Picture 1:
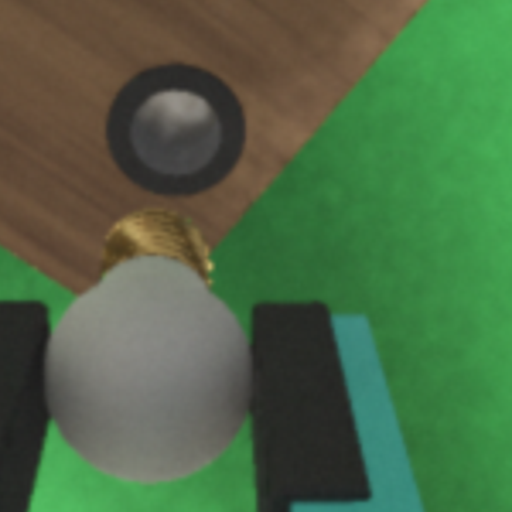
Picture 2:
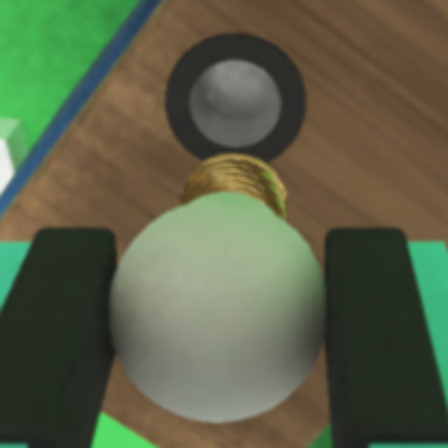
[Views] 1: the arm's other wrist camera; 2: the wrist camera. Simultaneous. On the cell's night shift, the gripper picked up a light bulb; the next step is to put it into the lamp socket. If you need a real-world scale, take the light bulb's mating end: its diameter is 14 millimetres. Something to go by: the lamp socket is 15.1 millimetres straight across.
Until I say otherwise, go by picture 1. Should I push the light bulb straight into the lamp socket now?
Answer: Not yet. Move the light bulb 1 mm to the right and 1 mm toward the viewer. Then guide it straight in.
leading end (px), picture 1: (156, 253)
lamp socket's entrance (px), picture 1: (175, 133)
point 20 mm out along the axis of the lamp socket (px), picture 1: (172, 179)
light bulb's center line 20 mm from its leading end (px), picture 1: (151, 334)
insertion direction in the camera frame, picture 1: [0.00, -0.41, 0.91]
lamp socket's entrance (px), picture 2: (235, 104)
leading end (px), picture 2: (234, 202)
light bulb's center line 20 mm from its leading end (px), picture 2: (224, 271)
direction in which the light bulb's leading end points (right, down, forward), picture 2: [0.01, -0.32, 0.95]
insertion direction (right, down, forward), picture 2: [0.00, -0.32, 0.95]
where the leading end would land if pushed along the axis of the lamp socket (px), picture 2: (244, 101)
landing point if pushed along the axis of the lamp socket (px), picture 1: (167, 136)
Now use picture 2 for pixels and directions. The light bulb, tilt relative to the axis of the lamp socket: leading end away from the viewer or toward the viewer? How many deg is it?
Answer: 0°
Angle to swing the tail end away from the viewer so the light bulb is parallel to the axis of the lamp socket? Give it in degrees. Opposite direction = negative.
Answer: 0
